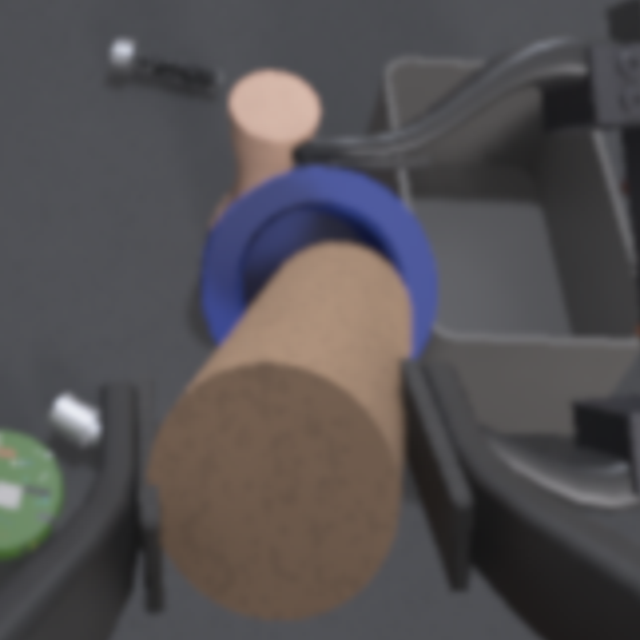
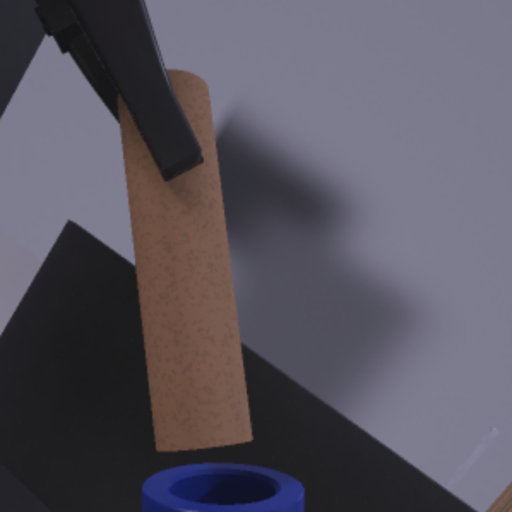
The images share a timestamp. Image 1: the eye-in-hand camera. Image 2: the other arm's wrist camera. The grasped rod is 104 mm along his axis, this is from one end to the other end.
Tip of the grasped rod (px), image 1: [337, 317]
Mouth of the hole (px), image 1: [320, 286]
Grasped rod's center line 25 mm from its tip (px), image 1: [327, 344]
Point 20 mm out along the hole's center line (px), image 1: [331, 290]
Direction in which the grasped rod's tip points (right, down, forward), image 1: [0.18, 0.05, 0.98]
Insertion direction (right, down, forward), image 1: [-0.01, 0.17, 0.99]
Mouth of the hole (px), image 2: [222, 484]
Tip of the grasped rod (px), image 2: [204, 445]
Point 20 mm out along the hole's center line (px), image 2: [222, 417]
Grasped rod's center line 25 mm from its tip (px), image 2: [194, 358]
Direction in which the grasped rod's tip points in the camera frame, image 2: [0.12, 0.99, -0.07]
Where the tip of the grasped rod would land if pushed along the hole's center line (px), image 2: [204, 486]
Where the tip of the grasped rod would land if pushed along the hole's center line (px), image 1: [330, 313]

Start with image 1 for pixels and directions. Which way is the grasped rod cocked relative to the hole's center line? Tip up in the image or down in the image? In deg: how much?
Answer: 7 deg up

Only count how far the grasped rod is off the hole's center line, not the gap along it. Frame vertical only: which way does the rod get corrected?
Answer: Toward the top

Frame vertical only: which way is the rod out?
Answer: Toward the bottom

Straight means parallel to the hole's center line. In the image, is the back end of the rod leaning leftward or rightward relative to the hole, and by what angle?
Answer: Leftward, 11°

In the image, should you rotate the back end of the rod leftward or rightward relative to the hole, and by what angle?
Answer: Rightward, 11°
